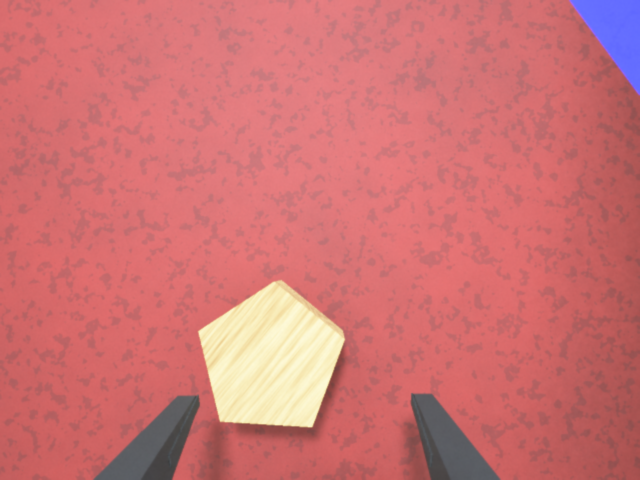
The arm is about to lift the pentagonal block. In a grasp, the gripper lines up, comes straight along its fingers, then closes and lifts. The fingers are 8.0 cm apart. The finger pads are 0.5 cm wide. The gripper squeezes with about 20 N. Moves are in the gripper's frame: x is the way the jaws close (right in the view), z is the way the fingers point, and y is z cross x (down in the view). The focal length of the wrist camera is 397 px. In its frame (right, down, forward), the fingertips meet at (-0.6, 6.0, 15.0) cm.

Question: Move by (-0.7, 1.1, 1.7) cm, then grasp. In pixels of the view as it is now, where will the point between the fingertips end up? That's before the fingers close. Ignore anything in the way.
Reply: (290, 395)

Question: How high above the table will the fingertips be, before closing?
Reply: 1.5 cm

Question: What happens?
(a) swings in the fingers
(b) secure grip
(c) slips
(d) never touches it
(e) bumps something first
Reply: b

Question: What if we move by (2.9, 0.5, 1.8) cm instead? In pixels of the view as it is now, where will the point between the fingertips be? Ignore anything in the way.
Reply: (374, 380)

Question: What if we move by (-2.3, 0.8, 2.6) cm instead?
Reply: (256, 377)

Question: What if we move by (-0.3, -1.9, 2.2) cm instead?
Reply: (300, 324)

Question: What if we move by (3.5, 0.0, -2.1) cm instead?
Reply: (408, 441)
